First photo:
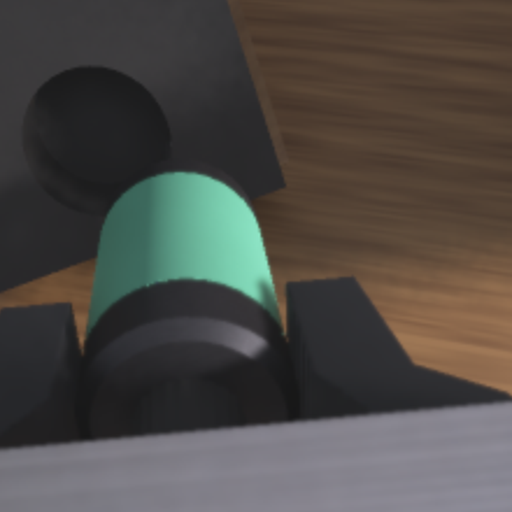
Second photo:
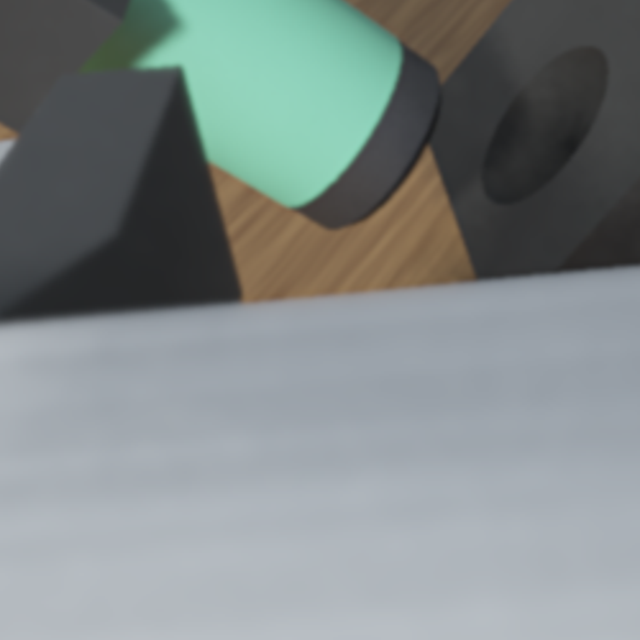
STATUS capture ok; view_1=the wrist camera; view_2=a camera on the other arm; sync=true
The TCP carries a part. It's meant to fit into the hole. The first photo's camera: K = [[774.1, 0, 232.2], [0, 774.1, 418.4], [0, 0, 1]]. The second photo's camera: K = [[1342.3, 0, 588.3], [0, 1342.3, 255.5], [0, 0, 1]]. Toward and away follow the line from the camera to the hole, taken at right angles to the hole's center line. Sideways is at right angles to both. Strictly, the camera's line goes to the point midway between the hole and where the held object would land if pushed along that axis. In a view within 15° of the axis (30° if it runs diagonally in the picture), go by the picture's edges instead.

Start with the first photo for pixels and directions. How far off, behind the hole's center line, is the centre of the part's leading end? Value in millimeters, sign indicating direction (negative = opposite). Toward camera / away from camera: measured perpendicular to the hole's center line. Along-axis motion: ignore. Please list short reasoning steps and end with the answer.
The first photo: leading end at (180, 232), hole at (97, 145)
The second photo: leading end at (387, 151), hole at (543, 124)
Let g be the gap along the axis, d the offset away from the first photo's camera, and s the offset to the right in the first photo
s ≈ 17.1 mm
In the first photo it looks 10.9 mm out along the axis: 0.31 g + 0.94 d - 0.16 s = 10.9
In the second photo it looks 16.2 mm out along the axis: 0.9 g + 0.28 d - 0.33 s = 16.2
Solving: g = 22.0 mm, d = 7.2 mm
=> 7.2
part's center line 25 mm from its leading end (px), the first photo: (183, 294)
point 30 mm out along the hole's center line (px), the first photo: (85, 200)
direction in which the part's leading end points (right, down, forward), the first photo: [-0.07, -0.60, 0.80]
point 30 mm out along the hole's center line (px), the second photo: (394, 17)
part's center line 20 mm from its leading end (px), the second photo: (273, 77)
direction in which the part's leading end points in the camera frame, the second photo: [0.72, 0.48, 0.51]
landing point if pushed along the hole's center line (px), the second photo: (500, 225)
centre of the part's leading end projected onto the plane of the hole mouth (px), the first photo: (178, 189)
